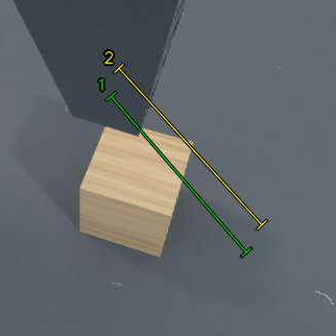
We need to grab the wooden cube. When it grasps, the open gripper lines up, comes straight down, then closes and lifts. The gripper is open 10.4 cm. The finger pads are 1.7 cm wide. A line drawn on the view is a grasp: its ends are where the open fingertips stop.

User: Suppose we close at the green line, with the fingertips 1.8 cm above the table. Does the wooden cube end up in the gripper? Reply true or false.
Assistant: false
